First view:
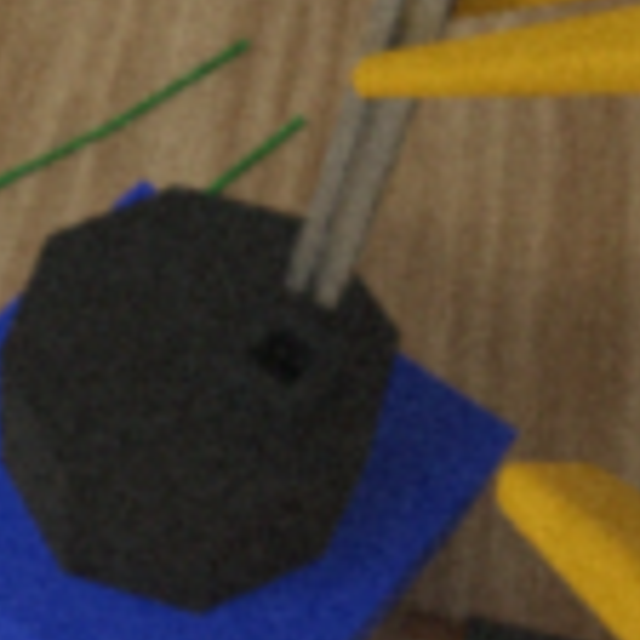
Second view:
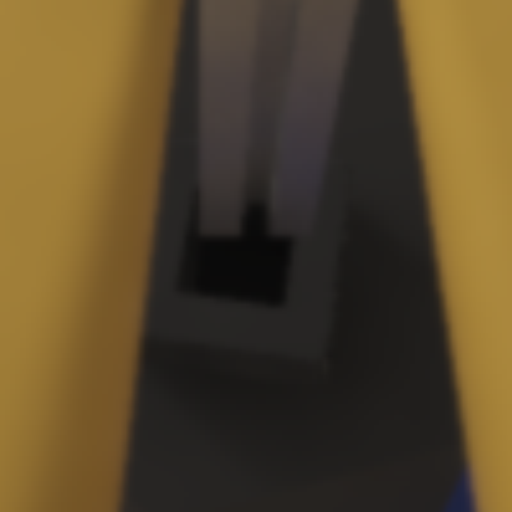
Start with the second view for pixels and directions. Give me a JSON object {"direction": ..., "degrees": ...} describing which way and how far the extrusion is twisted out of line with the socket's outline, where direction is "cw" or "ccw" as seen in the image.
{"direction": "ccw", "degrees": 9}
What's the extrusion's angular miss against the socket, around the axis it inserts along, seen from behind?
9 degrees counterclockwise
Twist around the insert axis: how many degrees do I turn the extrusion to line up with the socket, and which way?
9°, clockwise
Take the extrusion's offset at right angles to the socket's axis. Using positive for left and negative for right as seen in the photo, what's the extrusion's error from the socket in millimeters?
-2 mm
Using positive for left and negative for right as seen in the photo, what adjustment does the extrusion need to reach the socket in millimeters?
+2 mm
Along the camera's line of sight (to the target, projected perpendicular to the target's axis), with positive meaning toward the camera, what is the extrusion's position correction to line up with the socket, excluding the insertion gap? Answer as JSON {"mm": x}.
{"mm": -2}
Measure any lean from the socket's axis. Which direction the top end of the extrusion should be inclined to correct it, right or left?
It should be inclined to the left.
